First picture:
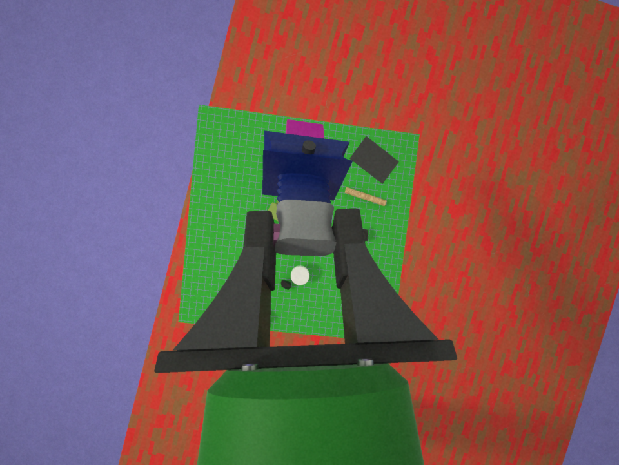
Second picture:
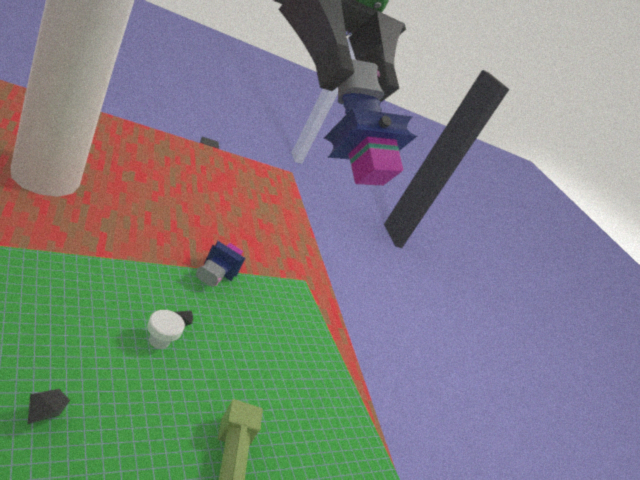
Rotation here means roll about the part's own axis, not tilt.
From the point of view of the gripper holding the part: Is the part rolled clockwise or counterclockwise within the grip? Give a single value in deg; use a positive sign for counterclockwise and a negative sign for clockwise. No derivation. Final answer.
-10.3
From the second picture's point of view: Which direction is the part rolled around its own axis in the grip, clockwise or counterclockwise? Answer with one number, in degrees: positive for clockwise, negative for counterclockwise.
-10.3
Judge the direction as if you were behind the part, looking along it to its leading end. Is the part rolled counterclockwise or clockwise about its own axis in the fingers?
clockwise
